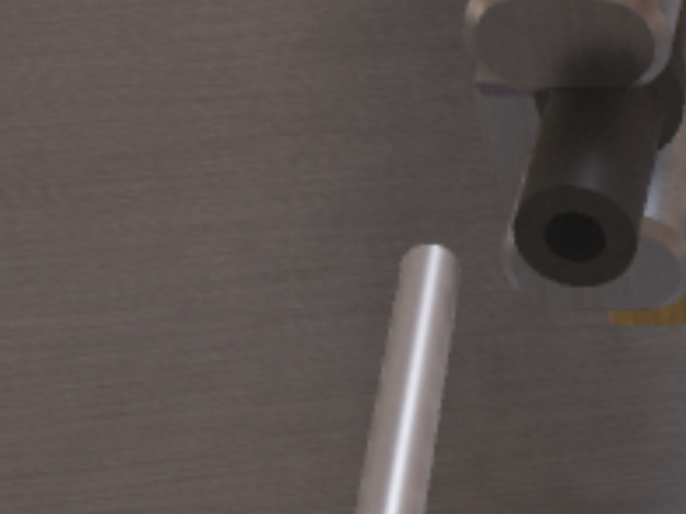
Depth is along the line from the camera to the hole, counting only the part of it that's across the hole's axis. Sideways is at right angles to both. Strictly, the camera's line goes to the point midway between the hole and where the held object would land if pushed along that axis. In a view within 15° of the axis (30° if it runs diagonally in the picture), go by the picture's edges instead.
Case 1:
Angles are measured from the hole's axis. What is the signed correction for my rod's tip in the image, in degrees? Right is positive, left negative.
5°
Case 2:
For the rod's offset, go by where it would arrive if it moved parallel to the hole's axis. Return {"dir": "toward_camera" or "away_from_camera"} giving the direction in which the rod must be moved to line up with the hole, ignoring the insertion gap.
{"dir": "away_from_camera"}
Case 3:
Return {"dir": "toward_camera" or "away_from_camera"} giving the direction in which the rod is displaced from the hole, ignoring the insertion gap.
{"dir": "toward_camera"}
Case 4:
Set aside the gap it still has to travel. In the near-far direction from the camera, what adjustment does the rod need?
Move it farther from the camera.
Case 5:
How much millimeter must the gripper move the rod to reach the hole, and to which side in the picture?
9.6 mm to the right
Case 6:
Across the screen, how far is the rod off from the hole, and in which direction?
9.6 mm to the left
